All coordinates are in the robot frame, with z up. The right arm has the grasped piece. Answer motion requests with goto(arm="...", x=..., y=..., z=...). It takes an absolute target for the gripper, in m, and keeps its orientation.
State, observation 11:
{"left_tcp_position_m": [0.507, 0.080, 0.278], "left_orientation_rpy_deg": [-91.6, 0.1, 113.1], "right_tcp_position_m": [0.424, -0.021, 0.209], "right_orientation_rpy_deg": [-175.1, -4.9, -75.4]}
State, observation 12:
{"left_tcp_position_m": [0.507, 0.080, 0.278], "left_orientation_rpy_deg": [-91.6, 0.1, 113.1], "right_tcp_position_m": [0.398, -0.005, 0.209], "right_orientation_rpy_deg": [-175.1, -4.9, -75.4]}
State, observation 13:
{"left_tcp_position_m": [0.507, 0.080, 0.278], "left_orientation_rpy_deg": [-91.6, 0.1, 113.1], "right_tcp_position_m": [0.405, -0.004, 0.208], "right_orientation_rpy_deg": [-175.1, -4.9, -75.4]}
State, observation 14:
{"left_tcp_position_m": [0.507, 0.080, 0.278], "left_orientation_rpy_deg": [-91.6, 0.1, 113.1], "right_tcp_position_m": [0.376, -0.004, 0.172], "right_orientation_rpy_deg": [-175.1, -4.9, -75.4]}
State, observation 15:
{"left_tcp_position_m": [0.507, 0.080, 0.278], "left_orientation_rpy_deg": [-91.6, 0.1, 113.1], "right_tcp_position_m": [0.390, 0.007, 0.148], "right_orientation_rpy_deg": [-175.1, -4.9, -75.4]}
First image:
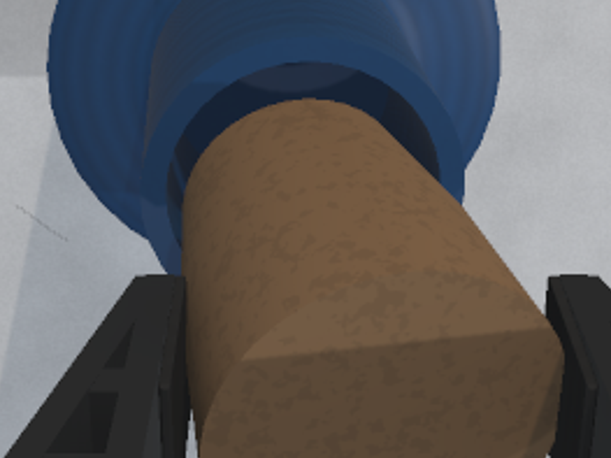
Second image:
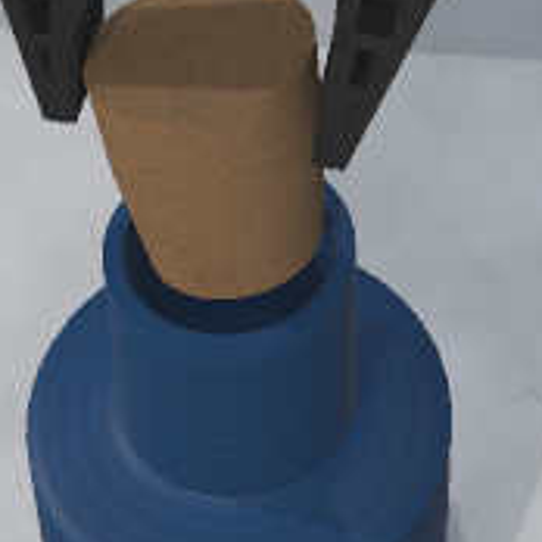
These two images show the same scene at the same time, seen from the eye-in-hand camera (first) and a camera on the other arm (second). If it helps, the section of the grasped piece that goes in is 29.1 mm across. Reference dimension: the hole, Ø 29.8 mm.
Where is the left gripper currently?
[0.507, 0.080, 0.278]
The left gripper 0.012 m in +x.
goto(arm="left", x=0.519, y=0.080, z=0.278)
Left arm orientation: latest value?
[-91.6, 0.1, 113.1]
